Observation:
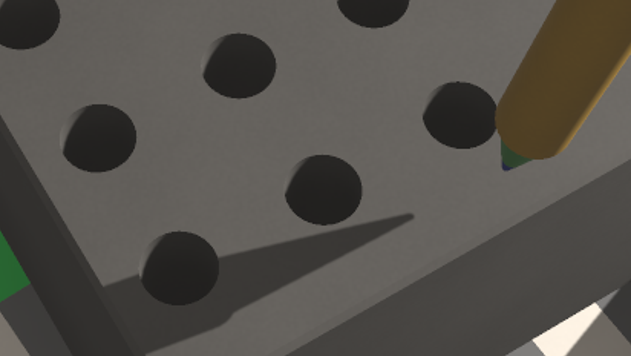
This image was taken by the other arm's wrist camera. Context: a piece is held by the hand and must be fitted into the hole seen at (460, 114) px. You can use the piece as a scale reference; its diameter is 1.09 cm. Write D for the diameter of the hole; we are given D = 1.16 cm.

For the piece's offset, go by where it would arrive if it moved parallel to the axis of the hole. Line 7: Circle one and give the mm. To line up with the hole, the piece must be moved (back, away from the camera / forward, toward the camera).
Back, away from the camera, 11.0 mm
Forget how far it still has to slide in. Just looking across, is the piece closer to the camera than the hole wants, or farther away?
closer
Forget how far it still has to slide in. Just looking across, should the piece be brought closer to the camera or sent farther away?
farther away
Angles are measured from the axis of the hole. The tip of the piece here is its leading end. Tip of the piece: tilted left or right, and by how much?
Left by 7°
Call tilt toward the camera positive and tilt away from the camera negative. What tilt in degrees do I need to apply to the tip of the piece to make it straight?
+5°
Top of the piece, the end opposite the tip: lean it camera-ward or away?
Away
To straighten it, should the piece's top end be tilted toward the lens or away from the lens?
Away from the lens, 5 degrees.
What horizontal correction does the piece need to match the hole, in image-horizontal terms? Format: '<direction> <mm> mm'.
left 8.2 mm
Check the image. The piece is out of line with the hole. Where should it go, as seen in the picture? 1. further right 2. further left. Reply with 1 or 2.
2
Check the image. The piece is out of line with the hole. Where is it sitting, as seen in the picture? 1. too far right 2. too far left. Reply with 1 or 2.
1
